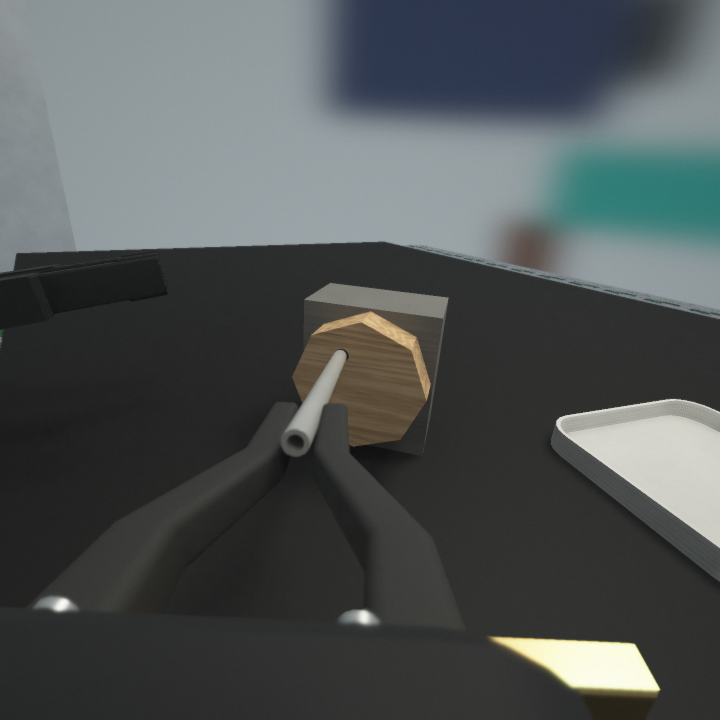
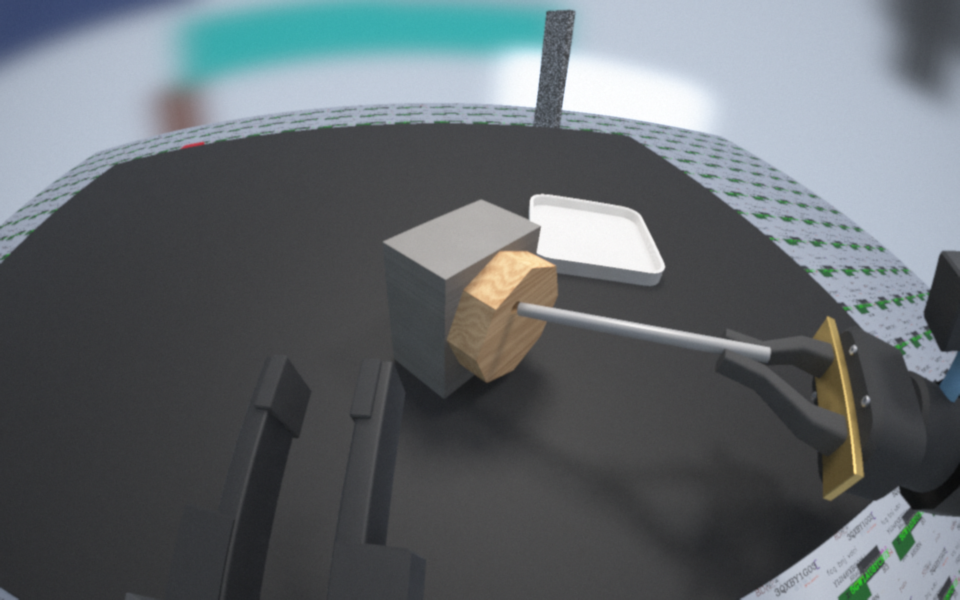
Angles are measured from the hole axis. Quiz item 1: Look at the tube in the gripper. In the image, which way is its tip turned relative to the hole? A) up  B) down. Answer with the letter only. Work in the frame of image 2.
B

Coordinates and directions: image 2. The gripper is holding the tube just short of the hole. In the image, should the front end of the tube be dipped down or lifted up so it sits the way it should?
up

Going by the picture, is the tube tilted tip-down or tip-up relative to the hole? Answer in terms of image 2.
tip-down
